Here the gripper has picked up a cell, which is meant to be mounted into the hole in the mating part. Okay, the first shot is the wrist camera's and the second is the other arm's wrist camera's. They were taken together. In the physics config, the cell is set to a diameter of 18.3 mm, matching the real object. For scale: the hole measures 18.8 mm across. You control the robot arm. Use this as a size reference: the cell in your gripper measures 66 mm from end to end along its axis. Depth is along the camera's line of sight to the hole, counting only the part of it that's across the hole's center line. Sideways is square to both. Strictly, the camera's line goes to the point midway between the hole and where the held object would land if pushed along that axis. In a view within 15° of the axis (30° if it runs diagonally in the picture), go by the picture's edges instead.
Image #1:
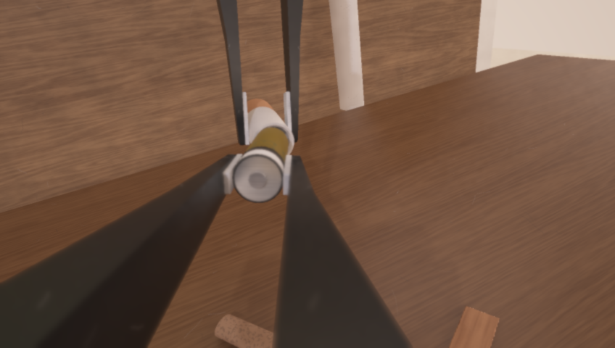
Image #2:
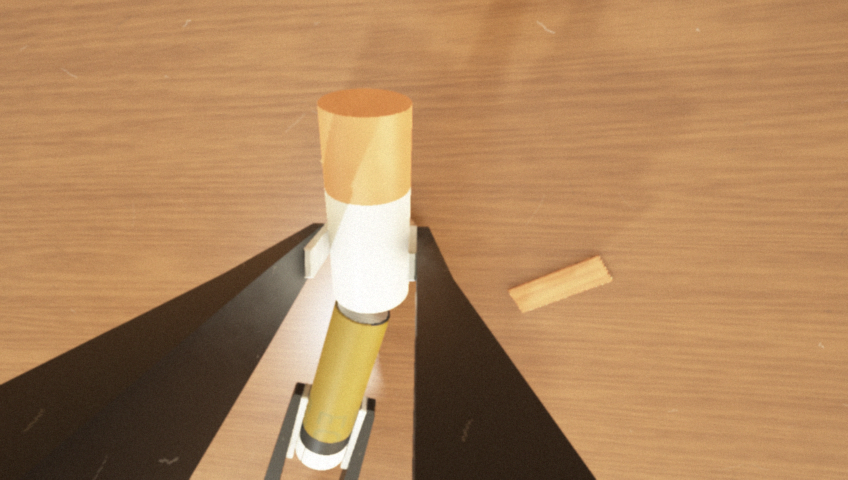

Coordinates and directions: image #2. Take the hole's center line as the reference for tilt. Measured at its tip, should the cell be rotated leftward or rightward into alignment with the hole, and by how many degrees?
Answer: Leftward, 16°
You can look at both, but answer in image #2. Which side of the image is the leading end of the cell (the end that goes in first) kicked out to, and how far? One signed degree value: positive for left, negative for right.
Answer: -16°
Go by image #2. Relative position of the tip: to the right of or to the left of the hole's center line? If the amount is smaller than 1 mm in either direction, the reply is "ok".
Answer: left
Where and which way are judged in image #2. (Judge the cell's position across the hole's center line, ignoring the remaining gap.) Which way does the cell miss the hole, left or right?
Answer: left
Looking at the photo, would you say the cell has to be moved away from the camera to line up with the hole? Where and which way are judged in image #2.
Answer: Yes
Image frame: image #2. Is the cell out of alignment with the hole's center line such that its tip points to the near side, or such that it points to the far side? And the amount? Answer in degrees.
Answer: far side, 7°
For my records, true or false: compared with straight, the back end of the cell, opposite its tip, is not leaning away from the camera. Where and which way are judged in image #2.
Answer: True
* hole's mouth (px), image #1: [273, 143]
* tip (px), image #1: [271, 144]
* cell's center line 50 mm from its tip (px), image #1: [262, 168]
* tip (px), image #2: [363, 307]
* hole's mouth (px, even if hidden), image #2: [371, 288]
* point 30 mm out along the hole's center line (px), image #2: [373, 354]
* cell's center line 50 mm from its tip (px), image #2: [328, 420]
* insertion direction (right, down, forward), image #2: [0.04, -0.83, -0.55]
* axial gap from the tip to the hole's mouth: 7 mm
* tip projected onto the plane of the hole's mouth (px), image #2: [362, 291]
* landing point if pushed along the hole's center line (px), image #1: [269, 140]
